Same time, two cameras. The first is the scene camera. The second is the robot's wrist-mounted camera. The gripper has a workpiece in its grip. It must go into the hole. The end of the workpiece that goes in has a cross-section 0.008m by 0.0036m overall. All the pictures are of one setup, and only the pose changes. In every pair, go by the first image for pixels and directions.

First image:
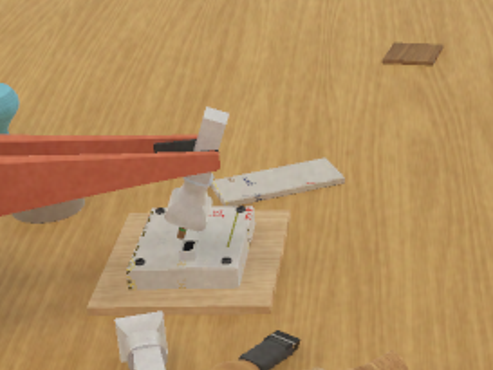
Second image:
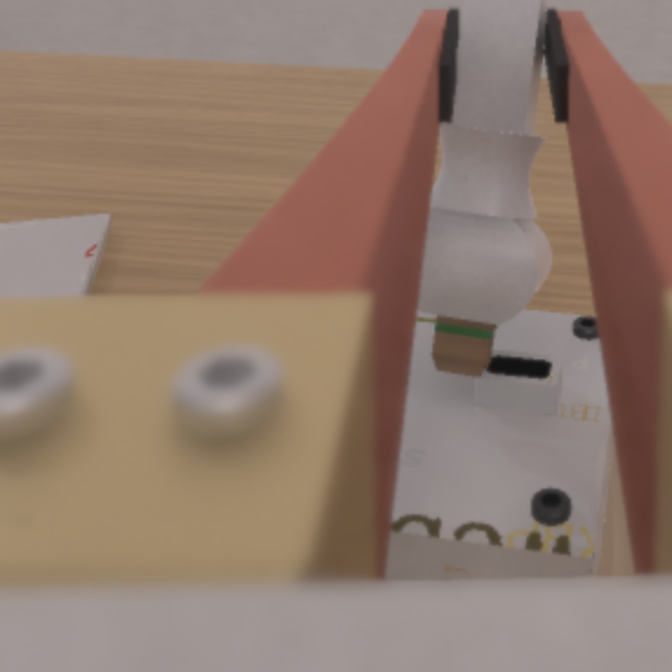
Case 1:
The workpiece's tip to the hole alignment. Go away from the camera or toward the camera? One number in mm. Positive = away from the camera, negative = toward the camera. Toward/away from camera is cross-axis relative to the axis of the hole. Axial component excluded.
-8
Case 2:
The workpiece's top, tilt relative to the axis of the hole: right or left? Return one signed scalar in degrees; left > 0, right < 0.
-19
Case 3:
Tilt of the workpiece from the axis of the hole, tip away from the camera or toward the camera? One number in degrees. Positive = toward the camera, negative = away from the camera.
-8
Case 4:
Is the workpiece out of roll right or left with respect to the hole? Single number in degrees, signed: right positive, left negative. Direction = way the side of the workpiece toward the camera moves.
1
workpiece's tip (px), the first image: [181, 235]
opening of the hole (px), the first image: [188, 245]
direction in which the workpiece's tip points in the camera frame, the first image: [-0.27, 0.84, 0.48]

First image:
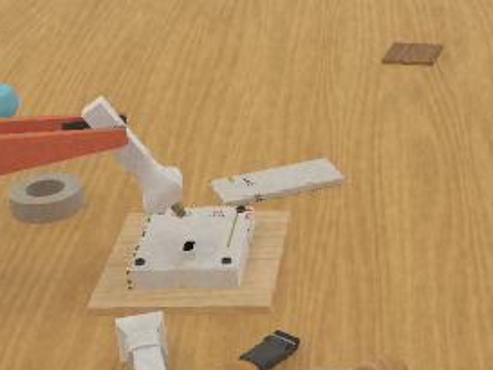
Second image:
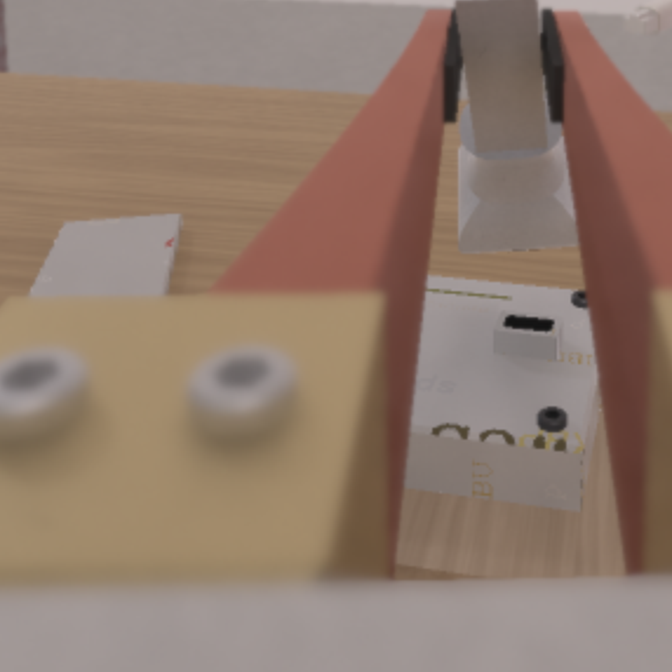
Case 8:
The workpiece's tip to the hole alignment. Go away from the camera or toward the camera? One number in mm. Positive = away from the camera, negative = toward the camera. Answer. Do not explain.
-1
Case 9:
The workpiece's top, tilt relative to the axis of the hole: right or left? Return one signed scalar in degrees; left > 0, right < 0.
32
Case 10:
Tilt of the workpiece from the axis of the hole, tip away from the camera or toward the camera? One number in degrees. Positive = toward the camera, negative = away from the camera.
6
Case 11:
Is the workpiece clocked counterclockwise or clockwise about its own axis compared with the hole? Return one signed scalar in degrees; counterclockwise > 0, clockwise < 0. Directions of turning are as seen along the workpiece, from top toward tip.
12
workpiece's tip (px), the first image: [183, 214]
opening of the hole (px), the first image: [188, 245]
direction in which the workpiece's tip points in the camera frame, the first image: [0.60, 0.74, 0.30]

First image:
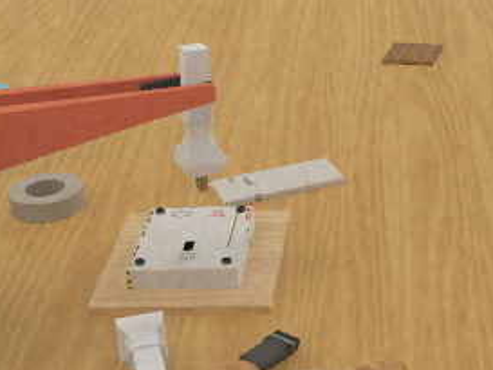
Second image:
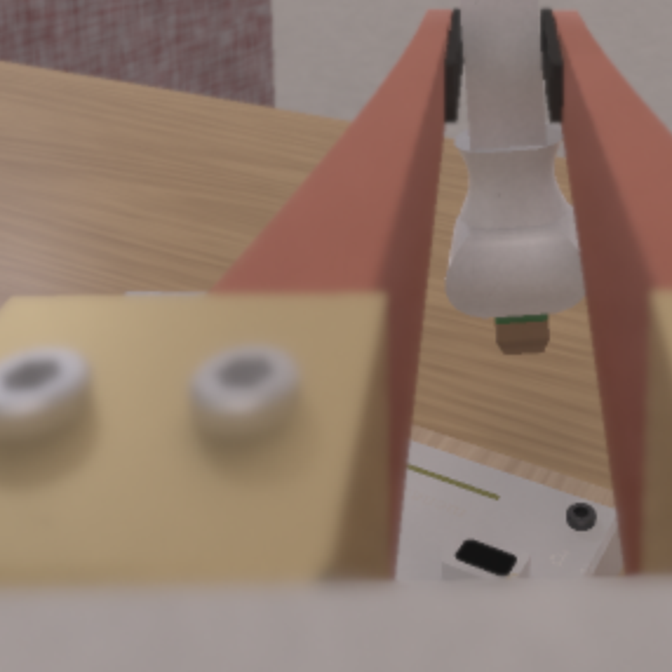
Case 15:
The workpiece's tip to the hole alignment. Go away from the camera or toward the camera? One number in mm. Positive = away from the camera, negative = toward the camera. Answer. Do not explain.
3
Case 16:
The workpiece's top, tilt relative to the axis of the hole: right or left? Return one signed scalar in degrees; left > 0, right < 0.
-2
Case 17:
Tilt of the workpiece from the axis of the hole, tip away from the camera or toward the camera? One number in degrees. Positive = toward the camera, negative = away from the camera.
5
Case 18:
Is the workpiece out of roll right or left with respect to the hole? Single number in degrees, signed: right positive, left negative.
26
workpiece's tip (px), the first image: [201, 189]
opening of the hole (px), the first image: [188, 245]
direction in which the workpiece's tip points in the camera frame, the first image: [0.04, 0.95, 0.32]

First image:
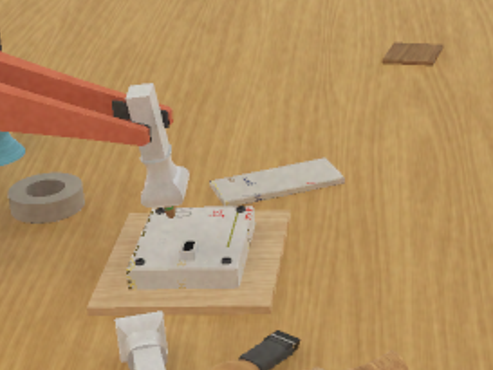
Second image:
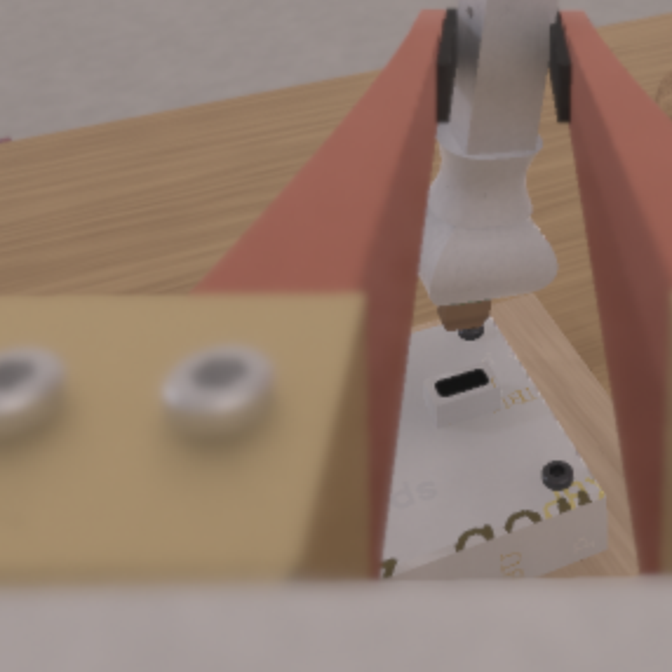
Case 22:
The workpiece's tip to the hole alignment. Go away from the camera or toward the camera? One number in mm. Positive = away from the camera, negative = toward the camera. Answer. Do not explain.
-3
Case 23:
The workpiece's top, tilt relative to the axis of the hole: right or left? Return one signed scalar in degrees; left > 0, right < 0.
7
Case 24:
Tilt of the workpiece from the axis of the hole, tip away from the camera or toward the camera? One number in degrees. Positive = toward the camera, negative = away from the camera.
-7
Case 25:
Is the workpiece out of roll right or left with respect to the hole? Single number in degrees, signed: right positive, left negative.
0
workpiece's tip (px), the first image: [172, 214]
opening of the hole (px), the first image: [188, 245]
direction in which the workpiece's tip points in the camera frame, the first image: [0.18, 0.83, 0.53]
